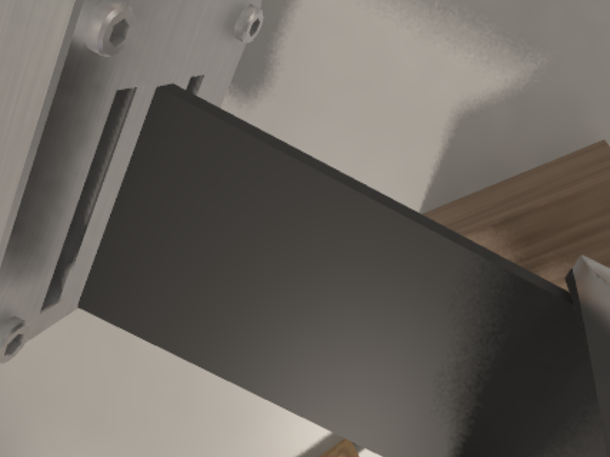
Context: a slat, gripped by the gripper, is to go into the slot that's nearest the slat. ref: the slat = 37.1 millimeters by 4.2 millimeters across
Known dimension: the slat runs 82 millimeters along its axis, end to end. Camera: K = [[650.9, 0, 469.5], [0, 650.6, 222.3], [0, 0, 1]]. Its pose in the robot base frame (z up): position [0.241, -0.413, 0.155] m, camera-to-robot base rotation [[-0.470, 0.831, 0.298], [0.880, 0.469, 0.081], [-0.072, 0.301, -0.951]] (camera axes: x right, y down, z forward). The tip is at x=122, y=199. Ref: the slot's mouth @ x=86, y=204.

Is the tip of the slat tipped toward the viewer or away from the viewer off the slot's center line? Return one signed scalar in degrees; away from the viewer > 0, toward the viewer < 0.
0
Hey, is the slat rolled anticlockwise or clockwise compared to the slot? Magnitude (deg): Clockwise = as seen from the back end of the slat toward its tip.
0°
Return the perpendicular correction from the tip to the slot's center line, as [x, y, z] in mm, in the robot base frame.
[3.4, 0.0, 0.0]
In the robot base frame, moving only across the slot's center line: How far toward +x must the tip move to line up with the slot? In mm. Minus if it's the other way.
3.4
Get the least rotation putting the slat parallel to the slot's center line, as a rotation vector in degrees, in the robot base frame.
[0, 0, 0]
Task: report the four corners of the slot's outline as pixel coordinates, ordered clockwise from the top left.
x=117, y=91, x=136, y=88, x=60, y=300, x=40, y=312
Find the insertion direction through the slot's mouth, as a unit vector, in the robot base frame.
[0.00, -1.00, 0.00]
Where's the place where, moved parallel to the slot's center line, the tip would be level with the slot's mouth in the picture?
x=93, y=184
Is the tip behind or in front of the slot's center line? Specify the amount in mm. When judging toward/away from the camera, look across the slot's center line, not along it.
In front, 1.7 mm
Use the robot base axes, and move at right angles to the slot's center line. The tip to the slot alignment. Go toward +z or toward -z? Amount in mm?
0.0 mm
